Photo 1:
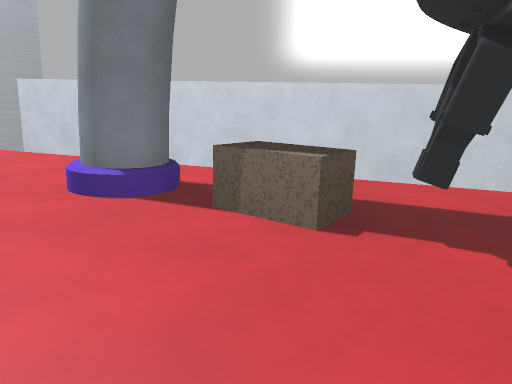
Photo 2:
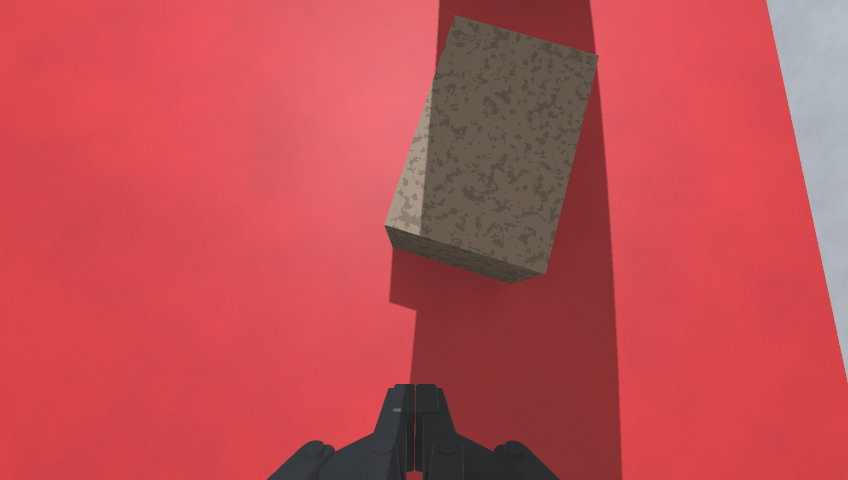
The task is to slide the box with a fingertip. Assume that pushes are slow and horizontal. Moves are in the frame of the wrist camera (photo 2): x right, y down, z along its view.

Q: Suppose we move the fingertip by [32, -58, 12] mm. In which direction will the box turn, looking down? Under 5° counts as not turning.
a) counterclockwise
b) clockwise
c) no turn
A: a

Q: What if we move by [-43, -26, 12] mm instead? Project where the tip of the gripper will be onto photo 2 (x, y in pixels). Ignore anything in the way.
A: [291, 319]
